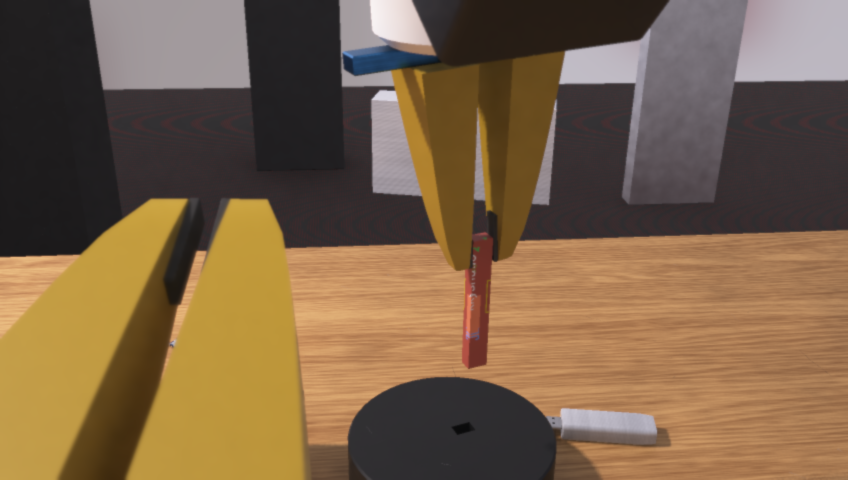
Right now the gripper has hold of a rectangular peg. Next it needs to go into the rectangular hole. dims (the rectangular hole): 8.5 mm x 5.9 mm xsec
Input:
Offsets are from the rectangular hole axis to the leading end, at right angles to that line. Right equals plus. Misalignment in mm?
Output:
3.2 mm
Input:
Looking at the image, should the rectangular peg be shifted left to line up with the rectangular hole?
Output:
Yes
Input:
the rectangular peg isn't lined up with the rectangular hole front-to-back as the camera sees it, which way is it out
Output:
forward, toward the camera
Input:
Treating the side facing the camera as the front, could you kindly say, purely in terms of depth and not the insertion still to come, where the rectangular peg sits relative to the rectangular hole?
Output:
In front of it
